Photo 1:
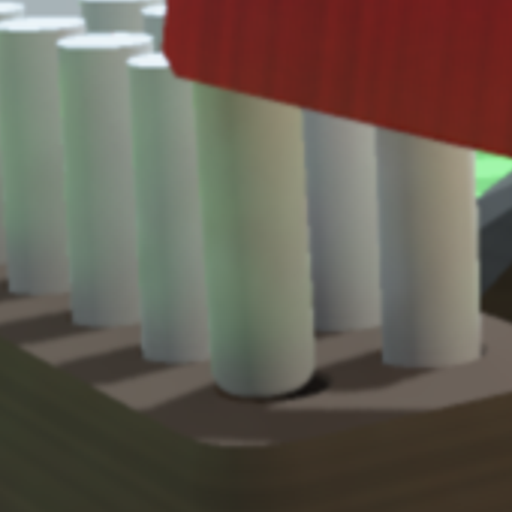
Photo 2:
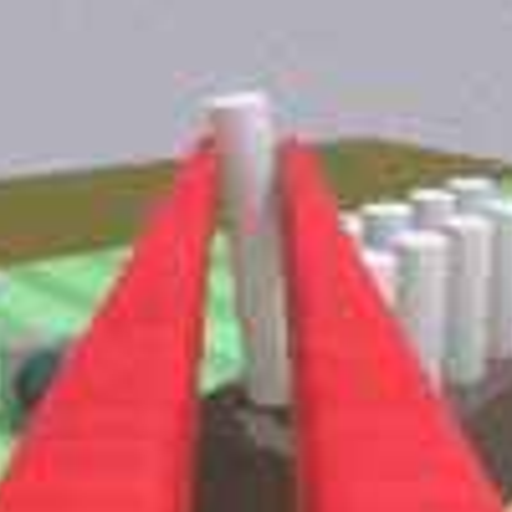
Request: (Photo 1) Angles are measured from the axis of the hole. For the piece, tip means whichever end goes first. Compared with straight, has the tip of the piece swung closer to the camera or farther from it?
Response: farther
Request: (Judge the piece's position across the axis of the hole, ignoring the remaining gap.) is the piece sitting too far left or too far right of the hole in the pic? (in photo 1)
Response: too far left
